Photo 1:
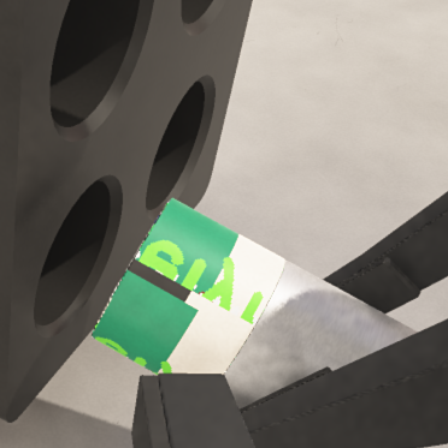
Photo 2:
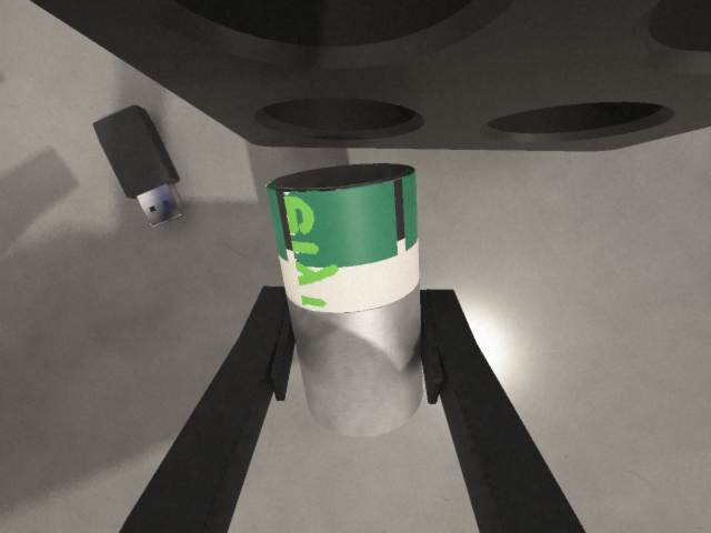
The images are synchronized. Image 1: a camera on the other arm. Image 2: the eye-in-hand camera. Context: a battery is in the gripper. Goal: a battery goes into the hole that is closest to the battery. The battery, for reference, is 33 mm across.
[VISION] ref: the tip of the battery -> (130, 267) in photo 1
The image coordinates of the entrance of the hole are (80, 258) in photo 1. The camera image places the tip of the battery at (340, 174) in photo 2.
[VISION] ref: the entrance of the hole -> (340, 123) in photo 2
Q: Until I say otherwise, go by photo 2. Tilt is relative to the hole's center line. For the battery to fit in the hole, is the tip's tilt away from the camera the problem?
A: No
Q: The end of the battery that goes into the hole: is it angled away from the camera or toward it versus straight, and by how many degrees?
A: Toward the camera, 14°
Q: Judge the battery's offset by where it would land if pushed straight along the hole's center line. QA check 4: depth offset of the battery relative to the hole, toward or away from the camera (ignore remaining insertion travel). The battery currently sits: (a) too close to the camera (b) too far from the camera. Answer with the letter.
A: a
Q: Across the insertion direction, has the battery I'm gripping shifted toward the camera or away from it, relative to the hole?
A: It has shifted toward the camera.
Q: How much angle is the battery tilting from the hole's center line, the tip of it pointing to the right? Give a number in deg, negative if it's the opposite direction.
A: -7
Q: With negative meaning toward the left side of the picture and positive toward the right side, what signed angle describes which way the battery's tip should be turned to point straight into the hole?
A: +7°
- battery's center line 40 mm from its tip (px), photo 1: (304, 365)
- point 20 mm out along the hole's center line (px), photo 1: (164, 294)
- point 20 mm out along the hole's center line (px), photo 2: (339, 213)
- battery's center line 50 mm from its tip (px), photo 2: (360, 359)
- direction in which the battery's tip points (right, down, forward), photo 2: [-0.10, -0.92, -0.38]
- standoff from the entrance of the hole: 0.0114 m
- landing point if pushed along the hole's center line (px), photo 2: (340, 120)
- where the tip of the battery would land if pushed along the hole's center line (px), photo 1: (82, 246)
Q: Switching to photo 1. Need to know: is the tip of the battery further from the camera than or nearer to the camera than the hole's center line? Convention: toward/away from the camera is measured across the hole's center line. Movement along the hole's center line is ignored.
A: nearer
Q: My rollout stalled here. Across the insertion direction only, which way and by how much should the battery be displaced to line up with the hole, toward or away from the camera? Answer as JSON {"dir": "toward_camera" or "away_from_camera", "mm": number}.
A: {"dir": "away_from_camera", "mm": 1.8}
